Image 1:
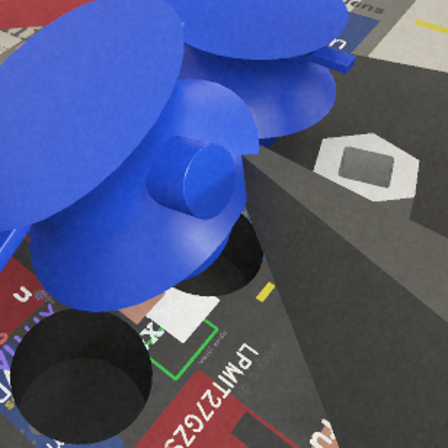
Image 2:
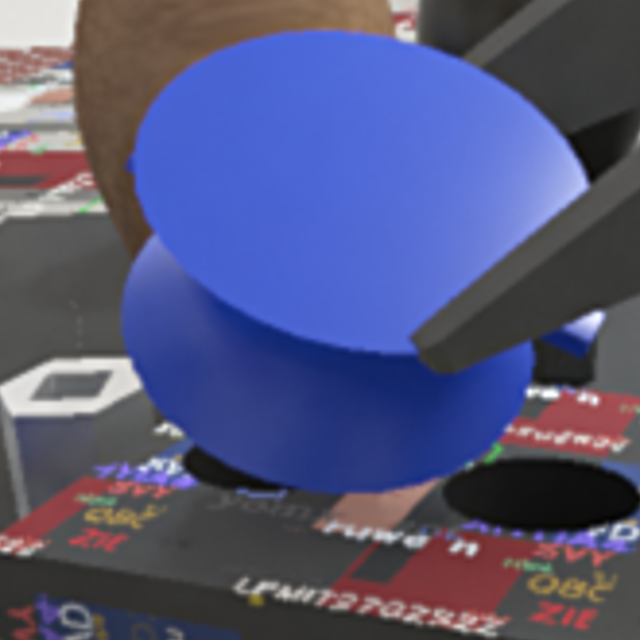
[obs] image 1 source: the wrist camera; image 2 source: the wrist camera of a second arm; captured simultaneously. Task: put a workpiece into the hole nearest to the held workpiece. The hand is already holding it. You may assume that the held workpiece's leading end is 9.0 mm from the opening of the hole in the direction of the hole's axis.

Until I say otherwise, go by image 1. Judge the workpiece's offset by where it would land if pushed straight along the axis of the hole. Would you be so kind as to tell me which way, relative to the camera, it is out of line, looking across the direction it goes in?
Toward the camera
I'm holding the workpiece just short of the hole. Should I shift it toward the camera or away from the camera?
I should shift it away from the camera.
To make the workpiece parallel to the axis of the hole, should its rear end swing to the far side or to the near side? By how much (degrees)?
Far side, 9°
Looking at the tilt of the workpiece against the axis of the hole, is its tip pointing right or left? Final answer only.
Right
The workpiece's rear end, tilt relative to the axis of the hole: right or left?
Left
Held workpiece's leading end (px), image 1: (184, 233)
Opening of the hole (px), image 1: (201, 243)
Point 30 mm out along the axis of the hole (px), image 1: (213, 154)
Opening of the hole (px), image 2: (275, 456)
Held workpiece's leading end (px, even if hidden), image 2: (309, 408)
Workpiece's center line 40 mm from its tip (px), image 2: (356, 224)
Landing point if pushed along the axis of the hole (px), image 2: (310, 464)
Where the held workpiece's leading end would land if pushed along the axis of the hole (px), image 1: (181, 258)
